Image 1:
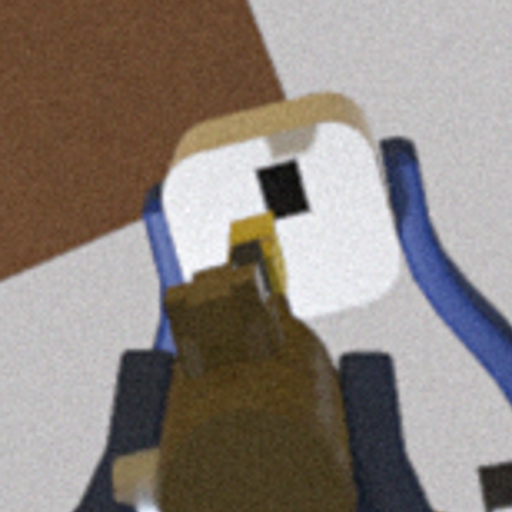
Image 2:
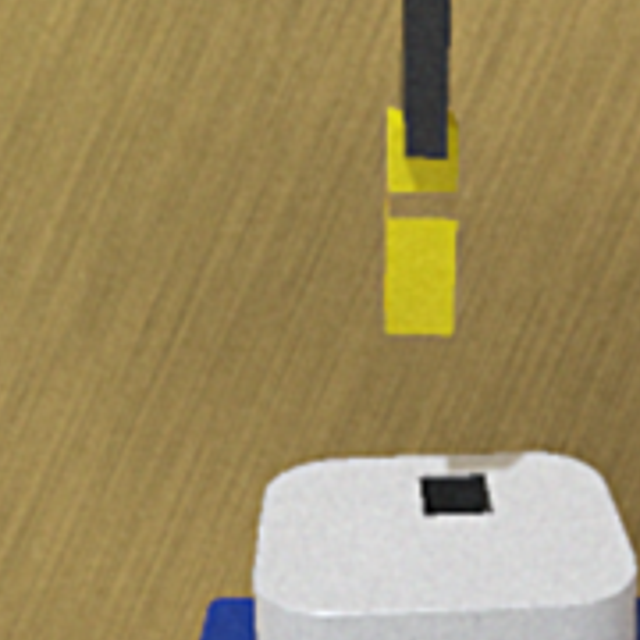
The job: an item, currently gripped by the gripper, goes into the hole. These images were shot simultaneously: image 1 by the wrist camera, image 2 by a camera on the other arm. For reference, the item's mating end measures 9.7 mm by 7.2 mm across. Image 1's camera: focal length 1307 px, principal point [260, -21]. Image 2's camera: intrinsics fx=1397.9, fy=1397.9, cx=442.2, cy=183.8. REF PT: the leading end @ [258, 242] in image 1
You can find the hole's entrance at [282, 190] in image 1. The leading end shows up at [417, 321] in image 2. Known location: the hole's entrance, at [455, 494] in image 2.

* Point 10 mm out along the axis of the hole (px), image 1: [281, 207]
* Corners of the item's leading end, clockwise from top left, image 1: [231, 221], [270, 211], [284, 262], [245, 272]
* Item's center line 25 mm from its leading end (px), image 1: [257, 296]
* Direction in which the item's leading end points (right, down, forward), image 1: [0.00, -0.12, 0.99]
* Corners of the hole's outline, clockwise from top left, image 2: [420, 476], [483, 474], [491, 512], [425, 515]
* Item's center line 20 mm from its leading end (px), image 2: [422, 146]
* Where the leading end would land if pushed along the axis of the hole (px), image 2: [420, 500]
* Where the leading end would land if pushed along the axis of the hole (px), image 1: [262, 202]
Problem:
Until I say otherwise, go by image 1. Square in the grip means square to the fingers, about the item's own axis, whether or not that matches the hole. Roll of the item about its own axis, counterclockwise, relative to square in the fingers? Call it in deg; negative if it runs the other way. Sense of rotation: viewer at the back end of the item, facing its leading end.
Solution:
16
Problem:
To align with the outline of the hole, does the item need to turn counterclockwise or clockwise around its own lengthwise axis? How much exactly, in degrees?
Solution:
0°
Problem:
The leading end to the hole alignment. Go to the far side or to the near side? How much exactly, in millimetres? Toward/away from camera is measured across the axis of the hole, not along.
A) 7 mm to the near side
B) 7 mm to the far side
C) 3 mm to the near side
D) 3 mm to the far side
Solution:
C
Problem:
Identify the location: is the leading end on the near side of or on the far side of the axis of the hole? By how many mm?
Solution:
3 mm to the far side
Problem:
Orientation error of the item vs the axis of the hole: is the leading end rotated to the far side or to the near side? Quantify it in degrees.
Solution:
1° to the far side
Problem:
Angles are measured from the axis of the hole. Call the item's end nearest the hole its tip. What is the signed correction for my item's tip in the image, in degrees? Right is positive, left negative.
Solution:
2°
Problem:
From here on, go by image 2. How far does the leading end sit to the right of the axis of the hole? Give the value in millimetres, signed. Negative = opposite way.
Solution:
-4
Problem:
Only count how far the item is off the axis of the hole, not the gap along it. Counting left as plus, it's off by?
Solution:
4 mm
